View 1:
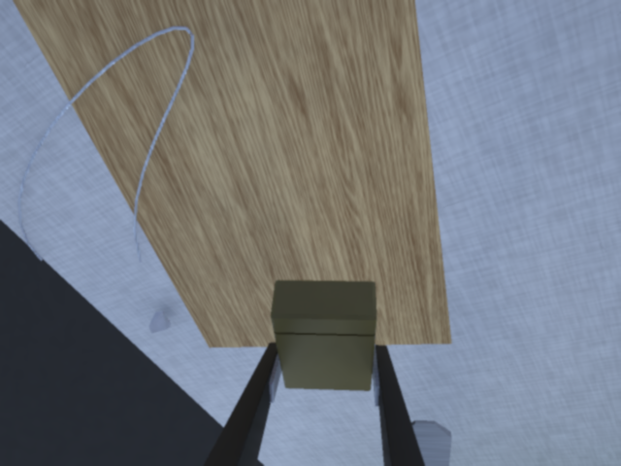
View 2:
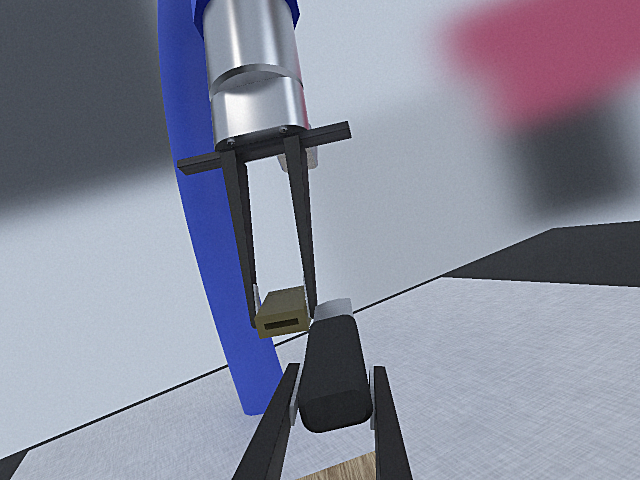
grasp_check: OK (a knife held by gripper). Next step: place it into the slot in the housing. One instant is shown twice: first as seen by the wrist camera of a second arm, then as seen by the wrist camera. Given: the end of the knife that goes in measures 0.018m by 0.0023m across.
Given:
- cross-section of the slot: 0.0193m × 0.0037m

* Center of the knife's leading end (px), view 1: (424, 422)
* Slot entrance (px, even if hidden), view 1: (328, 371)
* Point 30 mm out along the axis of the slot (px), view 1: (330, 408)
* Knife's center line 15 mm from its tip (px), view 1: (424, 444)
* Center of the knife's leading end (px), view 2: (333, 300)
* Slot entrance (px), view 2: (281, 324)
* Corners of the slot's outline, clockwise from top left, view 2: (263, 324), (297, 317), (299, 324), (265, 330)
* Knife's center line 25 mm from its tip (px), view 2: (333, 312)
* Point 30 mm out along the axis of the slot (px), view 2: (271, 348)
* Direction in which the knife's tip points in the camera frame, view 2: [0.02, -0.10, 1.00]
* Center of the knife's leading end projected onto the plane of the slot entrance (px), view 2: (334, 293)
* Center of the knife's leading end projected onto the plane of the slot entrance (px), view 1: (428, 408)
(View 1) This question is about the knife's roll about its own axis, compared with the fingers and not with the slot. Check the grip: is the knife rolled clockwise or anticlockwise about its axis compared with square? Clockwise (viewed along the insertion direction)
Anticlockwise
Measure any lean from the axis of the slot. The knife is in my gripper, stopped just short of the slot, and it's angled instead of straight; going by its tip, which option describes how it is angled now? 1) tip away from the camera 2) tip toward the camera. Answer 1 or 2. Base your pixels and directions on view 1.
1
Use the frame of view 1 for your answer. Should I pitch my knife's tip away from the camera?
No.
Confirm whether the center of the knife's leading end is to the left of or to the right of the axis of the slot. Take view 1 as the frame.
Right
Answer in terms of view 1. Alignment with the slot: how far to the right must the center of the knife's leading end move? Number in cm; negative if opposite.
-3.4
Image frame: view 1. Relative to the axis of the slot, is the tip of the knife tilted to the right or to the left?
Left
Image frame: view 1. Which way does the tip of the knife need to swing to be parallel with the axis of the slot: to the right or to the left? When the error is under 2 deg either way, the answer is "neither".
Right
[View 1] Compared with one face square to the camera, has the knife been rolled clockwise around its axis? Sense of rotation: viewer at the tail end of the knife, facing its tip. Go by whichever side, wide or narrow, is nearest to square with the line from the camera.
Yes
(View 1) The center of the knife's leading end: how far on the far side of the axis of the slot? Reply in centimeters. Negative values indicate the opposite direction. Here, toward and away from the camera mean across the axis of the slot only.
-0.7
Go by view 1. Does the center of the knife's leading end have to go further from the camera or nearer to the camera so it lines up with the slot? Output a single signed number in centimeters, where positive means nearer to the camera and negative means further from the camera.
-0.7
